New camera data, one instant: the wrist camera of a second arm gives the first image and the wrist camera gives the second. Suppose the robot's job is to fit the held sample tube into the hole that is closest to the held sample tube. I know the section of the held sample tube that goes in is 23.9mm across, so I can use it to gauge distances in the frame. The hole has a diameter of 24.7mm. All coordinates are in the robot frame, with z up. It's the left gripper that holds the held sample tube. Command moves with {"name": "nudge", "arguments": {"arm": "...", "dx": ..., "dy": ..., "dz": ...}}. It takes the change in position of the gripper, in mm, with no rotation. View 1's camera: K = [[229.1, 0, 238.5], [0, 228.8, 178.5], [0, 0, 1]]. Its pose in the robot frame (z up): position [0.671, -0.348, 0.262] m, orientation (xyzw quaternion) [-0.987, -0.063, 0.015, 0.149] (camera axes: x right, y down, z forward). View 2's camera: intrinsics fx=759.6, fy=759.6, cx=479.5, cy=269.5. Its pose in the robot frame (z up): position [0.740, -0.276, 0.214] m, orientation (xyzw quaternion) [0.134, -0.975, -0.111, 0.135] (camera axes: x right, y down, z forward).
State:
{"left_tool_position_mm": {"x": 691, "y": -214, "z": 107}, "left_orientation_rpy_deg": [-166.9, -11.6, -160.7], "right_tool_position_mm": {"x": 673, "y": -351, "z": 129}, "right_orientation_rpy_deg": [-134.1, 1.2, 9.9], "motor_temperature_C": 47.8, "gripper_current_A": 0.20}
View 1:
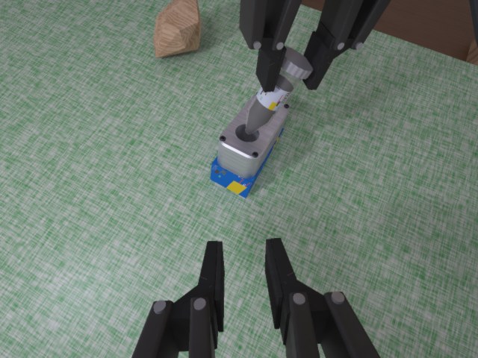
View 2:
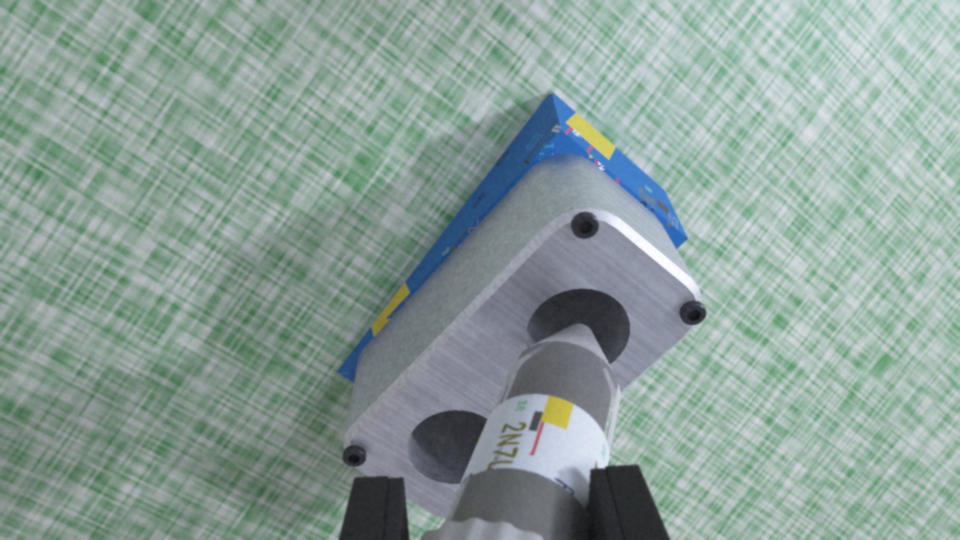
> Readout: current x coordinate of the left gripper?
691 mm
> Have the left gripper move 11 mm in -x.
{"name": "nudge", "arguments": {"arm": "left", "dx": -11, "dy": 0, "dz": 0}}
